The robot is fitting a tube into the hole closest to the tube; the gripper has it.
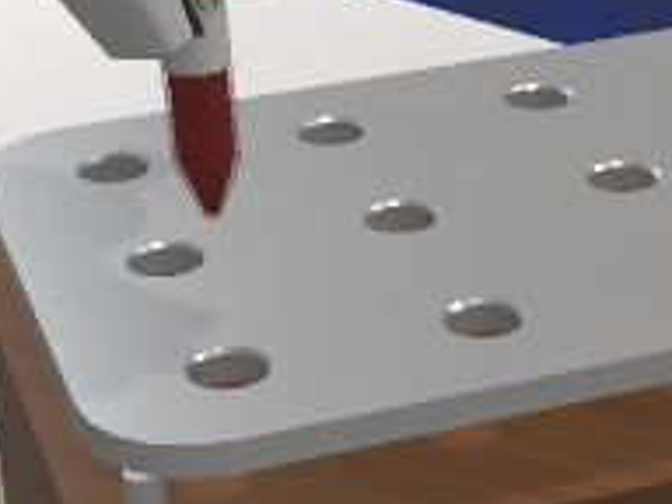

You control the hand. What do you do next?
It's lined up and straight, so guide it straight in.
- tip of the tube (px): (213, 217)
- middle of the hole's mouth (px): (228, 367)
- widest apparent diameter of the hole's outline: 80 px
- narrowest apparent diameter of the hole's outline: 38 px
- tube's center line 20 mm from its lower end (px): (196, 64)
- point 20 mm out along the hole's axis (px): (213, 226)
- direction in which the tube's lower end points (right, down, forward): [0.03, 0.84, 0.54]
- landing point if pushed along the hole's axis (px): (229, 367)
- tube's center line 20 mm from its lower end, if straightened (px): (196, 63)
